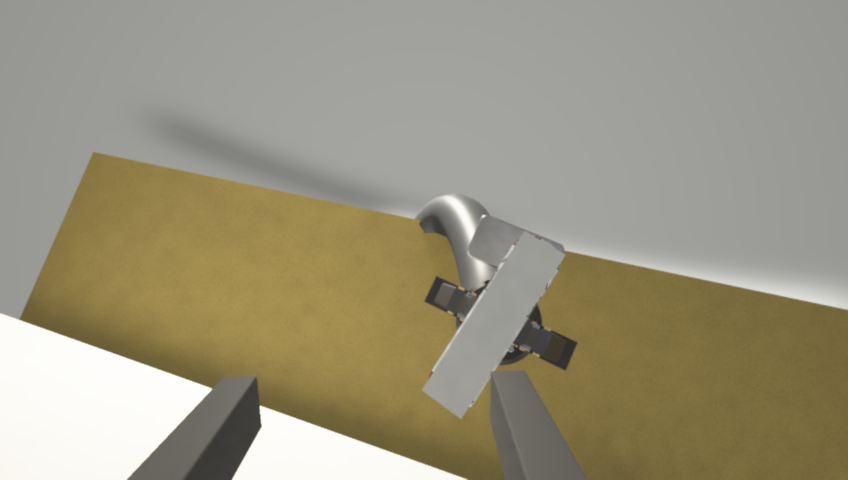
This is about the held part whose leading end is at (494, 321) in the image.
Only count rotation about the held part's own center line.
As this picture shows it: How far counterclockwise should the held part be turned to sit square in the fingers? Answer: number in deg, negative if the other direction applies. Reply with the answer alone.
8.0
